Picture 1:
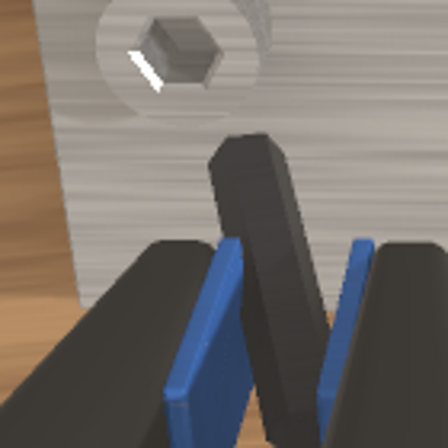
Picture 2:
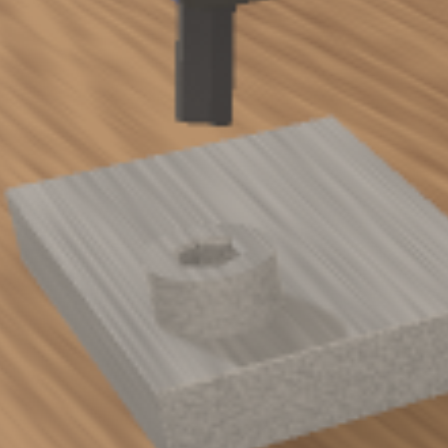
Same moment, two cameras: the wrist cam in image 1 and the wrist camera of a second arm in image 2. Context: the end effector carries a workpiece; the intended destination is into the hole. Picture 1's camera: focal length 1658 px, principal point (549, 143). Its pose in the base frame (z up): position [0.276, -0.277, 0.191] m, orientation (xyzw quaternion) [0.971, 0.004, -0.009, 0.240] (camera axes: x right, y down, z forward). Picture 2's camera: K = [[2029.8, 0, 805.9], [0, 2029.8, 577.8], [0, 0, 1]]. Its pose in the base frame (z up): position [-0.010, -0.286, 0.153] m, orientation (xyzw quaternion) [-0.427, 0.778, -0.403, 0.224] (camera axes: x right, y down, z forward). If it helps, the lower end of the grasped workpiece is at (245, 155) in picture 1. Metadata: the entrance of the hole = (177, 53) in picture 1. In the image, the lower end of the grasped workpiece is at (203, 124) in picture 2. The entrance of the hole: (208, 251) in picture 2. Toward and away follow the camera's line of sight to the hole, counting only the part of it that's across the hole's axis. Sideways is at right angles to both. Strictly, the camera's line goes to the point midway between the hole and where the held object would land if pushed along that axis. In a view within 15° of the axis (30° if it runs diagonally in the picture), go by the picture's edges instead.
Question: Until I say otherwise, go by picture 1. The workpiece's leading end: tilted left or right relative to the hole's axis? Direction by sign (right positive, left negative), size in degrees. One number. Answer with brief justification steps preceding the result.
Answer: Leading end at (245, 155)
30 mm back along its center line: (302, 397)
If it were straight, that would be at (179, 329)
The difference has a component of 144.7 px right
At about 12.01 px/mm, that's 144.7 / 12.01 = 12.0 mm
Its back end leans asin(12.0 / 30) = 24° that way, so its leading end points left
Answer: -24
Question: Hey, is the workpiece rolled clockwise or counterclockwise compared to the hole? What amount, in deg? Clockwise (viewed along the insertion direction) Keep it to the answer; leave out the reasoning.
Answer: Clockwise, 4°
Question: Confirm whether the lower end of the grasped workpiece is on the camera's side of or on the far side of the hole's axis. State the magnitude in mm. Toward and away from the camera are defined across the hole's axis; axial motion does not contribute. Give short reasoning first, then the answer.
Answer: Picture 1: leading end at (245, 155), hole at (177, 53)
Picture 2: leading end at (203, 124), hole at (208, 251)
Let g be the gap along the axis, d the offset away from picture 1's camera, and s the offset to the right in picture 1
s ≈ 10.3 mm
In picture 1 it looks 5.9 mm out along the axis: 0.47 g + 0.88 d - 0.05 s = 5.9
In picture 2 it looks 16.2 mm out along the axis: 0.91 g - 0.09 d + 0.41 s = 16.2
Solving: g = 13.2 mm, d = 0.2 mm
Answer: Far side, 0.2 mm
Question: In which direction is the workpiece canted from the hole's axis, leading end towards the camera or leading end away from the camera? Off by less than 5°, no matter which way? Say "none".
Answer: Towards
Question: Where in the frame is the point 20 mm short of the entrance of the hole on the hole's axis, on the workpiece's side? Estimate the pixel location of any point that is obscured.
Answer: (130, 143)
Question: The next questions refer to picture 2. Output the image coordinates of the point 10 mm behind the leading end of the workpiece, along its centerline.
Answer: (205, 45)
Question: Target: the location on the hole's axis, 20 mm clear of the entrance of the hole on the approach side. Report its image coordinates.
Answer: (180, 105)
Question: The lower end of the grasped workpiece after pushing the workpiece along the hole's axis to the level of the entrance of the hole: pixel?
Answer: (220, 217)
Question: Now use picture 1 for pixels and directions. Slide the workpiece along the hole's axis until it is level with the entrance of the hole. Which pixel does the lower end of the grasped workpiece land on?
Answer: (268, 96)
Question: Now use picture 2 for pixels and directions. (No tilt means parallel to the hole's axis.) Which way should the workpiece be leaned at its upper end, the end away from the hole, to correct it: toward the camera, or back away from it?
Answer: Toward the camera
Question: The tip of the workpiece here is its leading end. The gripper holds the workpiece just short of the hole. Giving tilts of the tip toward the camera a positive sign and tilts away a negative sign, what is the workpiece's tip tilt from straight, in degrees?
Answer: +22°
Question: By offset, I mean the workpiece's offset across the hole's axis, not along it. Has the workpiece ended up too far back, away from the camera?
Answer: Yes
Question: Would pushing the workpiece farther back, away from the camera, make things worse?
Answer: Yes
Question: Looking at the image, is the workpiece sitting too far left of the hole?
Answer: No
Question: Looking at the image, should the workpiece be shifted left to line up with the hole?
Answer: Yes
